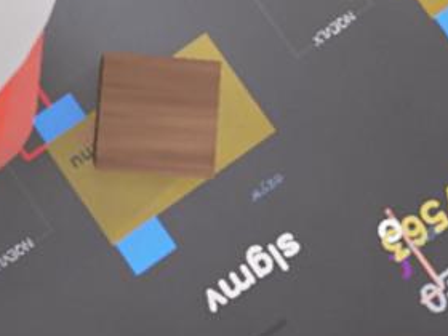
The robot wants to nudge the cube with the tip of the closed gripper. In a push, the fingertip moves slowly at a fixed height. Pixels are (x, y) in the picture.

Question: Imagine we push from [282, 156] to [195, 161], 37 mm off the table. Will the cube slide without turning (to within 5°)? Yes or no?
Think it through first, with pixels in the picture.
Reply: In the picture, it goes mostly left.
The center of mass is at [151, 114]. Projected to the push's height, it's at [156, 114].
The push's line passes below the center of mass.
Pushing left, below the center of mass, turns it clockwise.
Answer: No
